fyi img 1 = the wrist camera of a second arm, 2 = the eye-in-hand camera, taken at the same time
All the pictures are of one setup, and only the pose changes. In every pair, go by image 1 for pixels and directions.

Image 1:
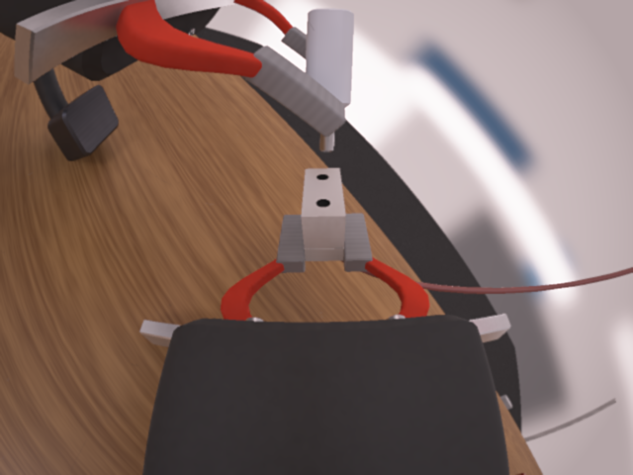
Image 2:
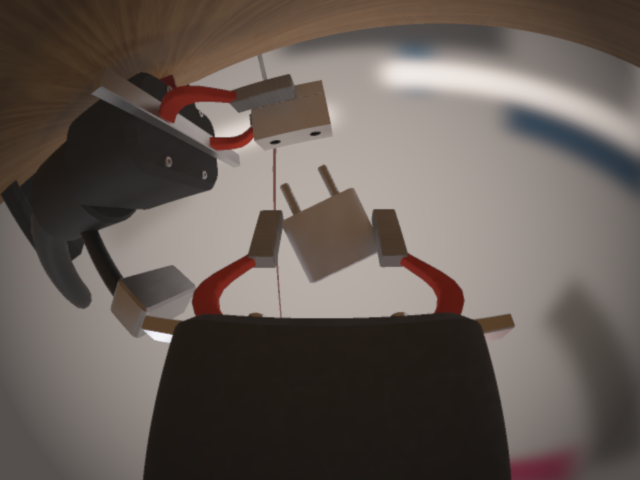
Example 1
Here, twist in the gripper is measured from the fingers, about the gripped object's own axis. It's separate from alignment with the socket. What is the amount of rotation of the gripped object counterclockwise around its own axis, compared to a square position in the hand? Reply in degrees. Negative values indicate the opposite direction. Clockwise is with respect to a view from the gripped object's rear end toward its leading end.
-0.9
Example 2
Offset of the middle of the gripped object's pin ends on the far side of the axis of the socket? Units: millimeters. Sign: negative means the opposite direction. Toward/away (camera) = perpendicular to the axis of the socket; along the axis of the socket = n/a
0.3
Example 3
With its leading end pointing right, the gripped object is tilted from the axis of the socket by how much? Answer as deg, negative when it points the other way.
-3.1
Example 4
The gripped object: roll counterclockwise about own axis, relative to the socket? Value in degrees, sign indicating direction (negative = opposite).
-3.9
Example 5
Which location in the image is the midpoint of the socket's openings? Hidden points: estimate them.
[322, 189]
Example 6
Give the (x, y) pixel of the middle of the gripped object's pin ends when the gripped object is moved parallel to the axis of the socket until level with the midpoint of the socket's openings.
[328, 188]

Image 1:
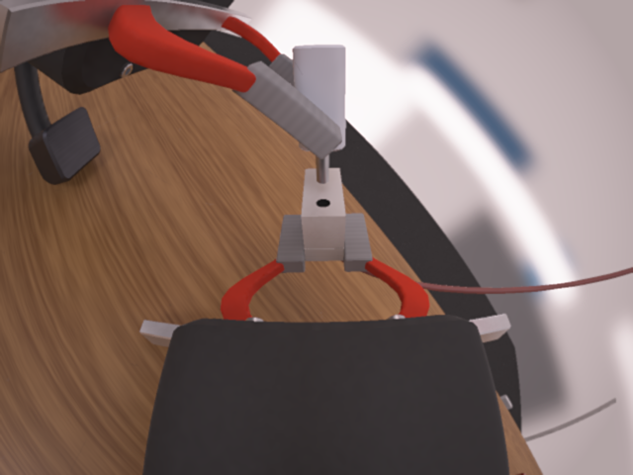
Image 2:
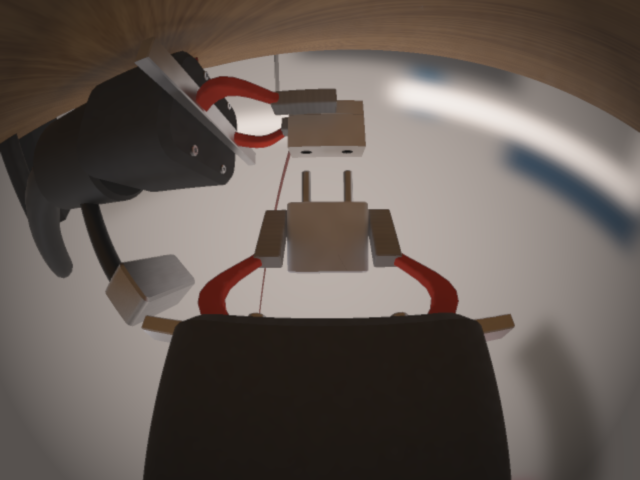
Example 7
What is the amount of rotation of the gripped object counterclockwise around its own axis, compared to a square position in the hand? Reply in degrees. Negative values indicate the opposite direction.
0.0
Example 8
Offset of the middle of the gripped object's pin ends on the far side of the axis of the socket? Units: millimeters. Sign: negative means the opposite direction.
0.0
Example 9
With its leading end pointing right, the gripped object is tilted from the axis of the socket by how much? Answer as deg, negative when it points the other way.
0.0
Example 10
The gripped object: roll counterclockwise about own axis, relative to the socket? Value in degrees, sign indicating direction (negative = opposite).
0.0
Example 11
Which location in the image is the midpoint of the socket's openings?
[322, 189]
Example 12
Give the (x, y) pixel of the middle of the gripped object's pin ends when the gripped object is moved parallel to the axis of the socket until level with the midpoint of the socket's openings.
[322, 189]

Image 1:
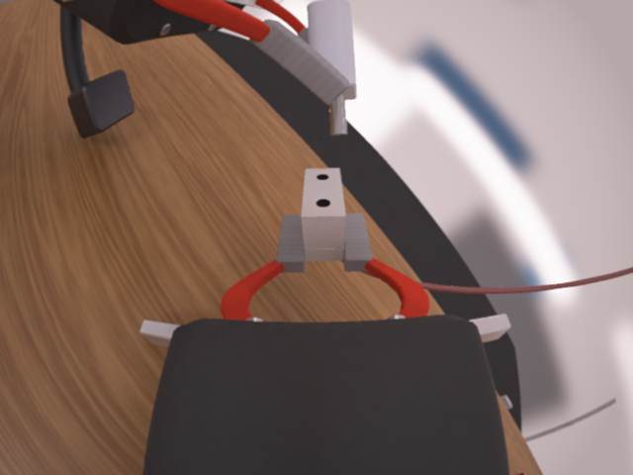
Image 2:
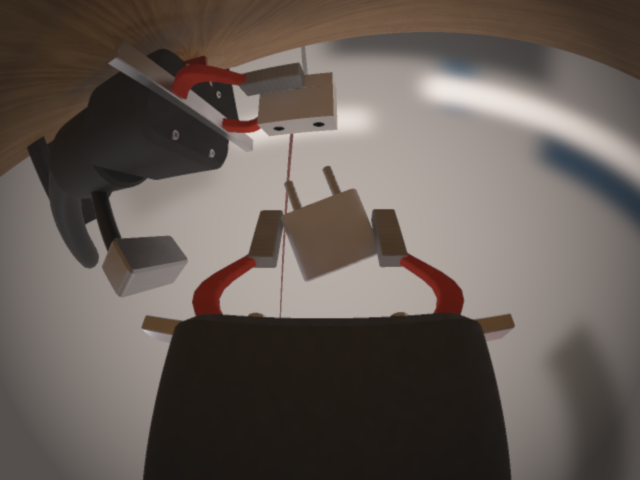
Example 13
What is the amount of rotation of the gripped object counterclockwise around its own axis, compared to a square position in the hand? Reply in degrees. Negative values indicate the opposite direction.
0.8
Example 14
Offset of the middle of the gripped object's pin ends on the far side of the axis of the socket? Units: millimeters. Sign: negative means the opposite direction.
2.8
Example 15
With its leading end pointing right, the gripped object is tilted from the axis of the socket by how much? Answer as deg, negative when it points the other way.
2.0
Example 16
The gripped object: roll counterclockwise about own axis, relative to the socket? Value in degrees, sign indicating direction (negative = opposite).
-8.1
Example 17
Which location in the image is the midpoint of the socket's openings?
[322, 189]
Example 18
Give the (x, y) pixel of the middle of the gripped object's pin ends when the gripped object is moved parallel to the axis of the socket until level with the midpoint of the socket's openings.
[338, 185]
